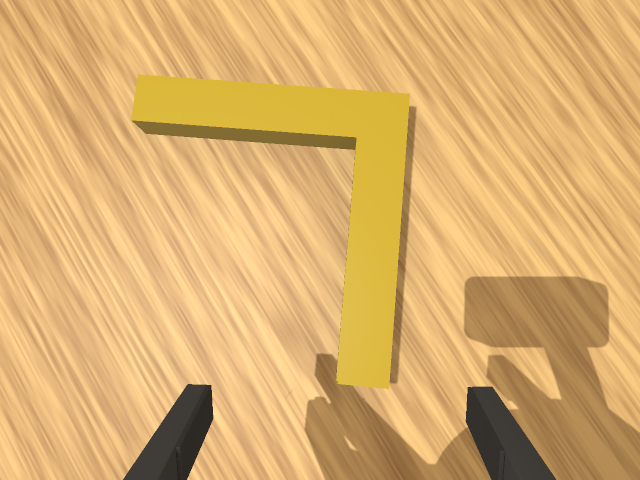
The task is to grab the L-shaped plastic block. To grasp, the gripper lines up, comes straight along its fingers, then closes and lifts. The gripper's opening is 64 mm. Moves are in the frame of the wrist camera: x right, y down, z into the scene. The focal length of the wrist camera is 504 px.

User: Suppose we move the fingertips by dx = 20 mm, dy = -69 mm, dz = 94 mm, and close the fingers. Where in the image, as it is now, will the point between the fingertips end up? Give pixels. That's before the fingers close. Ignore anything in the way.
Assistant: (375, 176)

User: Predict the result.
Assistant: It's held firmly, and lifts cleanly.

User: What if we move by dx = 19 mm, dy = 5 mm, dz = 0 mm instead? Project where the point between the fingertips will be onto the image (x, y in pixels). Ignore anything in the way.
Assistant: (415, 421)

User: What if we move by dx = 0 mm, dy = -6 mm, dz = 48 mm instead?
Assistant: (333, 342)
